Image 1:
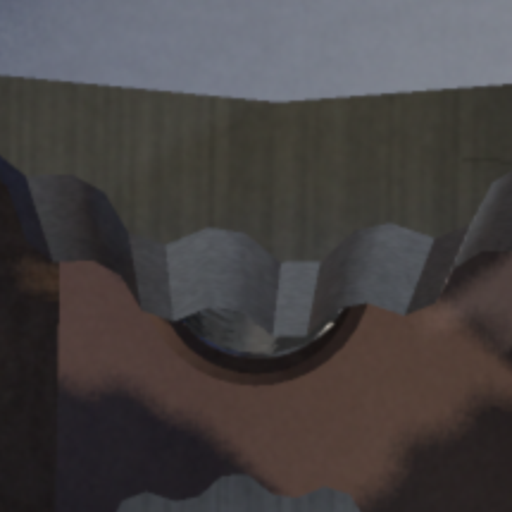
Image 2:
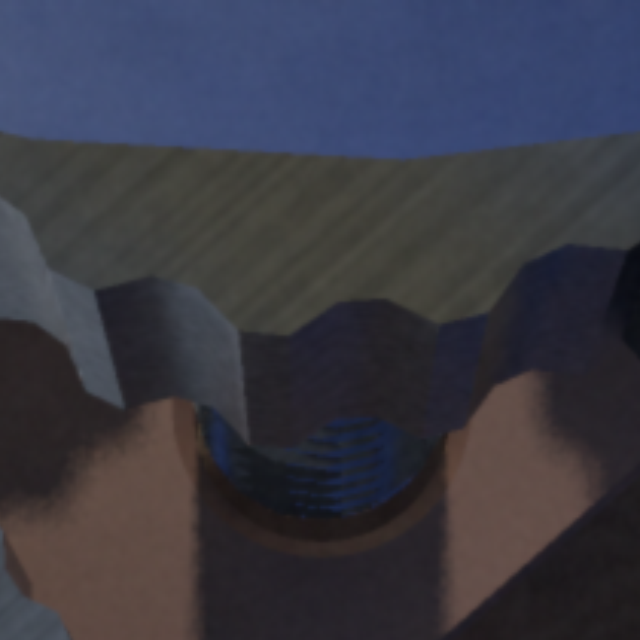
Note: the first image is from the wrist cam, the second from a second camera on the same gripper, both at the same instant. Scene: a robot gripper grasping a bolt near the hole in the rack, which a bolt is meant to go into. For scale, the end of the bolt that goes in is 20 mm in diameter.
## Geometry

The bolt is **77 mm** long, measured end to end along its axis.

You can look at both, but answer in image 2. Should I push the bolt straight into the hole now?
Yes. It's lined up and straight, so slide it straight in.
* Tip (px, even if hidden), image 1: (257, 263)
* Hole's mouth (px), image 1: (256, 268)
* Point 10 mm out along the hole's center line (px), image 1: (255, 233)
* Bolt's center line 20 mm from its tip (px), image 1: (262, 191)
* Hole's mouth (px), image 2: (321, 407)
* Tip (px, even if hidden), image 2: (320, 400)
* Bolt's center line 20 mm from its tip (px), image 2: (321, 299)
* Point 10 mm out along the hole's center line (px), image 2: (323, 365)
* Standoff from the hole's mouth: 1.5 mm
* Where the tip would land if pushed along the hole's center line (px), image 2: (320, 406)
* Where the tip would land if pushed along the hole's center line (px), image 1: (257, 268)
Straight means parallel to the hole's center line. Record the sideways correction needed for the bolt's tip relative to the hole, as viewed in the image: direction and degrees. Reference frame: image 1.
Right, 2°
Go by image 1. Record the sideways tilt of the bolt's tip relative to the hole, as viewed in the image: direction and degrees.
Left, 2°
